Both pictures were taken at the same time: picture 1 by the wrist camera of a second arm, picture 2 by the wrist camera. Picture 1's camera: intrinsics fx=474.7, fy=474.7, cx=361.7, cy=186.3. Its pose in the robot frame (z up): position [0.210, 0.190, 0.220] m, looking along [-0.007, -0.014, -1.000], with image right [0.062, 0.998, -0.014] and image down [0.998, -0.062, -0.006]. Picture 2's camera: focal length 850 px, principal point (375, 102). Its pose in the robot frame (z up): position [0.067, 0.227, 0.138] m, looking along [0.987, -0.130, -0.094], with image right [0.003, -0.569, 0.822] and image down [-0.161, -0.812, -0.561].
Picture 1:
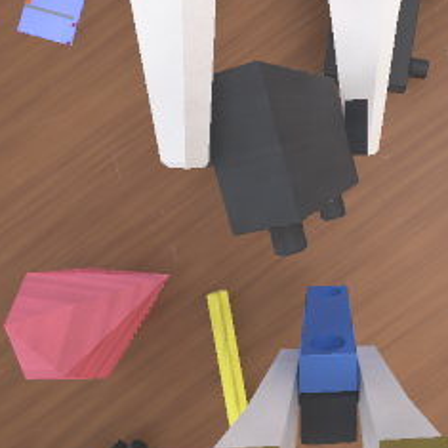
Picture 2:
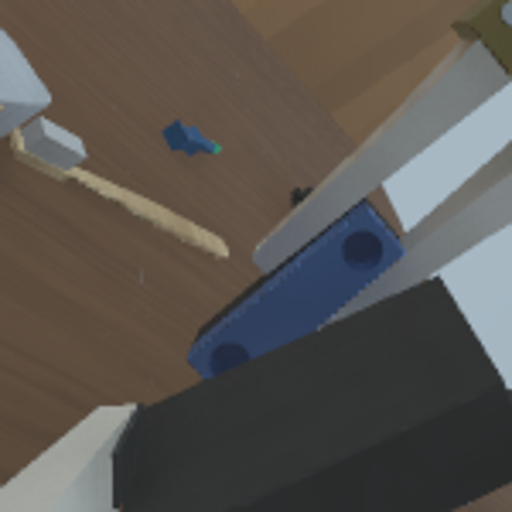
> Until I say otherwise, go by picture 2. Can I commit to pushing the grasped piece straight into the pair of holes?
Not yet. Swing the grasped piece's back end 8 deg left and 10 deg toward the camera, pivoting on its leading end. Turn it 17 deg counterclockwise, as seen from its back end. Shift the grasped piece 2.1 mm left and 2.2 mm toward the camera. Then push it straight in.

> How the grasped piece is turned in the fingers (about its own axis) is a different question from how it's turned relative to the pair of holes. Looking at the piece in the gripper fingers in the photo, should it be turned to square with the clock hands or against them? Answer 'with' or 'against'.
with

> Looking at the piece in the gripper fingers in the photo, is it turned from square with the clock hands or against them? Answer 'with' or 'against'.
against
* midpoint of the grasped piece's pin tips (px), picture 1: (315, 232)
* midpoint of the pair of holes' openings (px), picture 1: (327, 313)
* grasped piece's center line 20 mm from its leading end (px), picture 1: (298, 165)
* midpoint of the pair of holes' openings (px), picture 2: (296, 306)
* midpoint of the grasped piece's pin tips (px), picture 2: (302, 354)
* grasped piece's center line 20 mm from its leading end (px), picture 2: (315, 414)
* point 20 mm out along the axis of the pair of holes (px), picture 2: (293, 335)
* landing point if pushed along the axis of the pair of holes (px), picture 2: (304, 317)
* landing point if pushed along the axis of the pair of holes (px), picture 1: (317, 314)

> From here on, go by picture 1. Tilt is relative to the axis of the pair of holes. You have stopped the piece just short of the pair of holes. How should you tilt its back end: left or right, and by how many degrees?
Right, 13°
